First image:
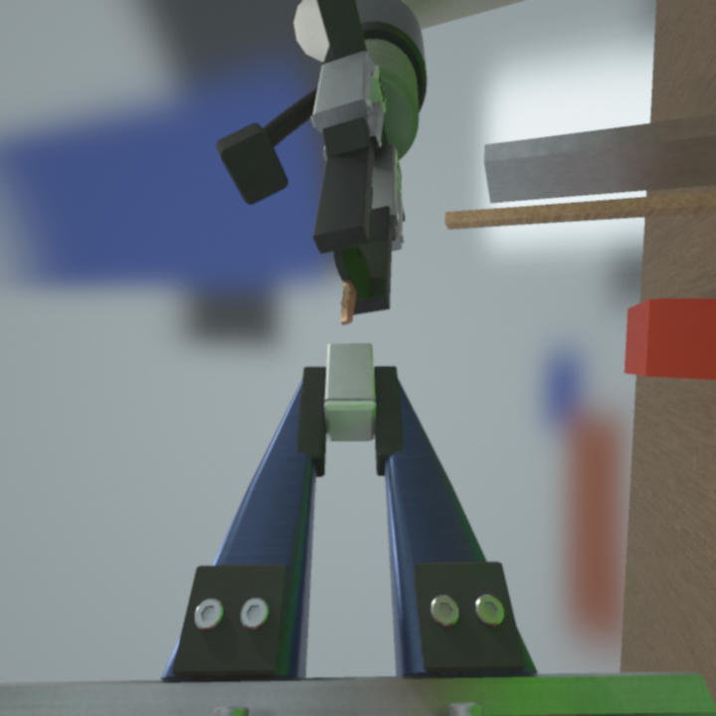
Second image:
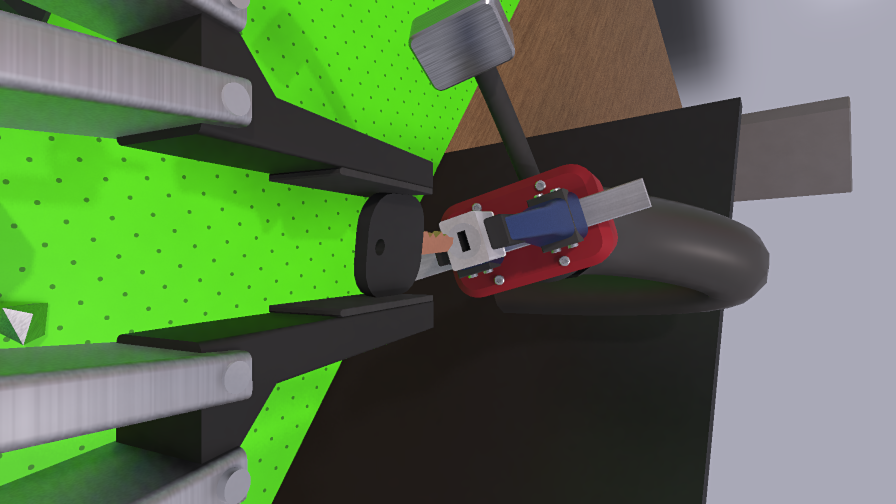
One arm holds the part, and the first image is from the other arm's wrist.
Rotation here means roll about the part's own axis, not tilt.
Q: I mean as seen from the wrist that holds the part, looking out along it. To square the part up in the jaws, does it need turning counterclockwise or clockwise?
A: counterclockwise

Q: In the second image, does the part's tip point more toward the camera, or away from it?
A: away

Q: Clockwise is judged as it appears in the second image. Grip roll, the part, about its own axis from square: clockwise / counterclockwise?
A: clockwise
